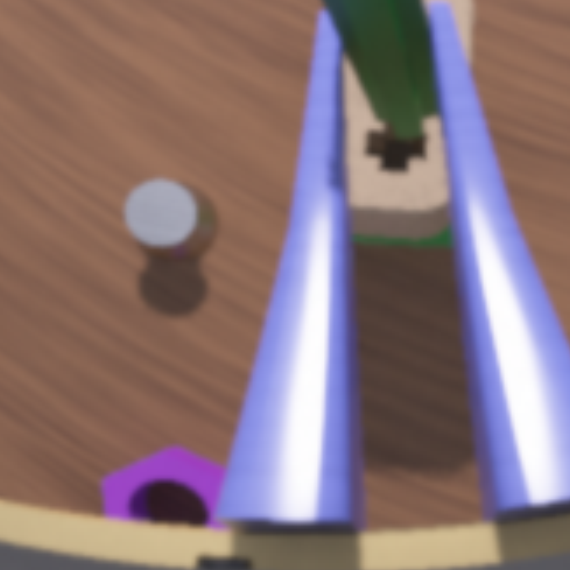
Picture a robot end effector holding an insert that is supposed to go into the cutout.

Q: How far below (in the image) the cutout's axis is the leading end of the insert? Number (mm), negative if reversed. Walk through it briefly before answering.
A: Tip at [409, 108], cutout at [396, 144]
Gap along the axis ≈ 43.9 mm
Pushed straight in, it lands at [409, 152]
Its miss has a component of 7.6 px down in the image
Scale that way ≈ 3.9 px/mm
Offset = 7.6 / 3.9 = 1.9 mm
Final answer: +1.9
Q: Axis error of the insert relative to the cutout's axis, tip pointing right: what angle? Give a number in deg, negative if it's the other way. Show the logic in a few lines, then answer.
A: Tip at [409, 108]
50 mm back along its center line: [384, 27]
If it were straight, that would be at [408, 25]
The difference has a component of 24.2 px left
At about 7.02 px/mm, that's 24.2 / 7.02 = 3.4 mm
Its top leans asin(3.4 / 50) = 4° that way, so its tip points right
Final answer: +4
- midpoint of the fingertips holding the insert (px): [385, 18]
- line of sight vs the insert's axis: 15 deg
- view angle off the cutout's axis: 12 deg
